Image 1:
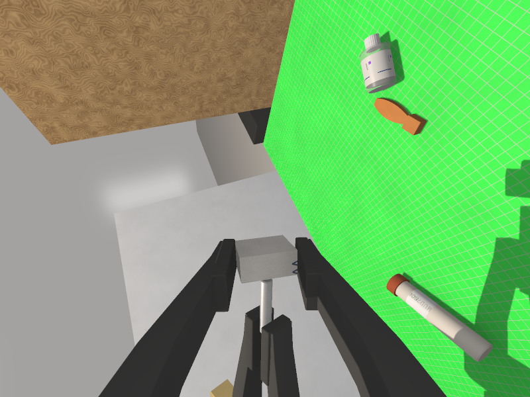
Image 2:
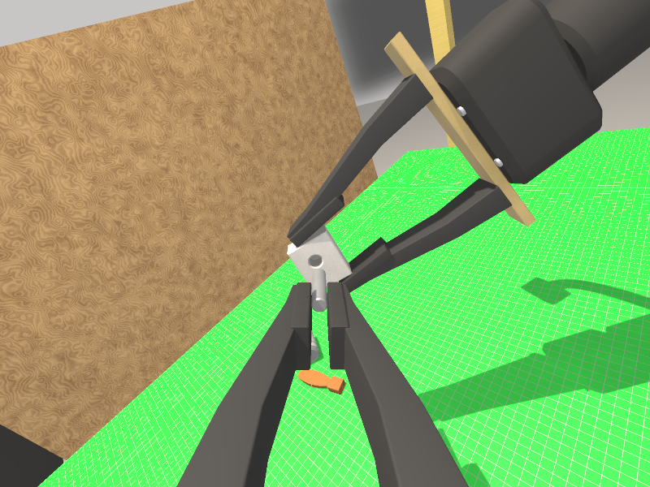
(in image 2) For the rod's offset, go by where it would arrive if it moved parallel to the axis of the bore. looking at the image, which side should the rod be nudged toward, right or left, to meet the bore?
left
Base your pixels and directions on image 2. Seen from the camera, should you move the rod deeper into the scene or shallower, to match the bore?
Shallower
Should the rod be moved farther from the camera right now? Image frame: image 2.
No
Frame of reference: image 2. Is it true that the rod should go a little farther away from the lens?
No
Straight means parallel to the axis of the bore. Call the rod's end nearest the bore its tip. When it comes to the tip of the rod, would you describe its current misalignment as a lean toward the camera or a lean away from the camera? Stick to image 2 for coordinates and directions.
Away
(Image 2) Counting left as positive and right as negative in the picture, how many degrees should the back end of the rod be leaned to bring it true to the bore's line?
-2°
